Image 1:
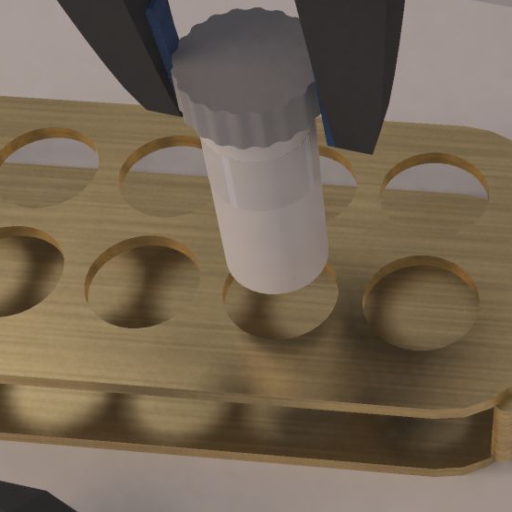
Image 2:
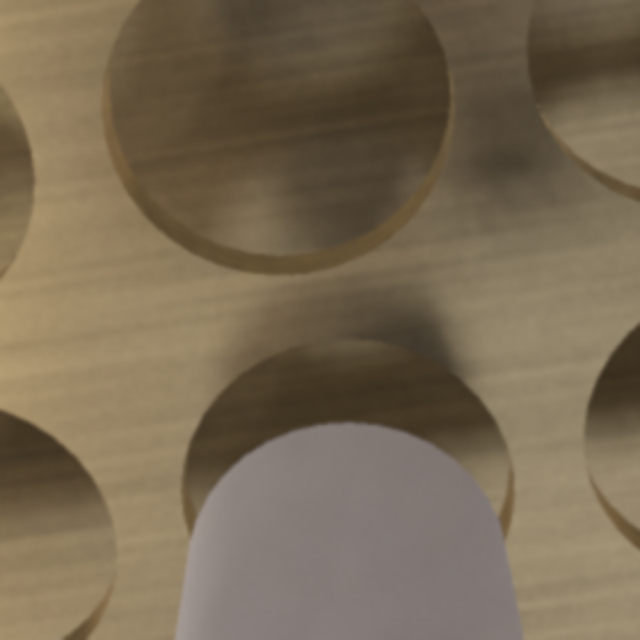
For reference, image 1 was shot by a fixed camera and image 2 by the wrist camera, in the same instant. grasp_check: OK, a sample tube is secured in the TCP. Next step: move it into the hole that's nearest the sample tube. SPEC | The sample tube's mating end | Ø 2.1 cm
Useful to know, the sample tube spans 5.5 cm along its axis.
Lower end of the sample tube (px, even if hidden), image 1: [277, 255]
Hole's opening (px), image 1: [280, 291]
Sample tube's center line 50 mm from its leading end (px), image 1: [250, 81]
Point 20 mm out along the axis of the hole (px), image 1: [270, 232]
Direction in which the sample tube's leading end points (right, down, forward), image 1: [0.01, 0.61, 0.79]
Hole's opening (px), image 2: [347, 493]
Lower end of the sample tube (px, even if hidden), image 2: [347, 559]
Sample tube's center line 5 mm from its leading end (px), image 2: [348, 607]
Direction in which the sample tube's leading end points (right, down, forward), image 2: [0.01, -0.21, 0.98]
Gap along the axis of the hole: 10.2 mm
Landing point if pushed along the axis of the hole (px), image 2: [346, 474]
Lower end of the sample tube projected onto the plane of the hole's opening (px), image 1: [282, 285]

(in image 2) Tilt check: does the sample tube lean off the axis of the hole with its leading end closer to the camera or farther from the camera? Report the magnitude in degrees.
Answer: 0°

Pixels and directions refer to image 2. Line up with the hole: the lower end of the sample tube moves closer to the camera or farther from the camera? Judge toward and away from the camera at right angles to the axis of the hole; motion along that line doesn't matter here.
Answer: Farther

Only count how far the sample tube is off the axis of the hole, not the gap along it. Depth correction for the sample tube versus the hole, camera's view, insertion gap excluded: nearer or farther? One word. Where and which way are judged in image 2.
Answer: farther

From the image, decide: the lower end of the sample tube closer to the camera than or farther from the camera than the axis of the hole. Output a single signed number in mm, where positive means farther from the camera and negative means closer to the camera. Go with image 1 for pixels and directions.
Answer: 1.4
